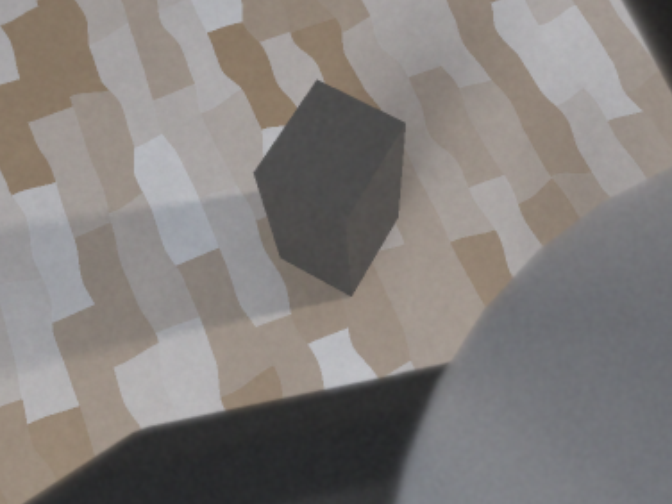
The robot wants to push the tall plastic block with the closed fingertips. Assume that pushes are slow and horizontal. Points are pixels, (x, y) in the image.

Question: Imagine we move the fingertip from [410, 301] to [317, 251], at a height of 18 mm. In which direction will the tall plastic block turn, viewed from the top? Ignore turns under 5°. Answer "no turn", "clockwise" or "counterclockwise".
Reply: clockwise
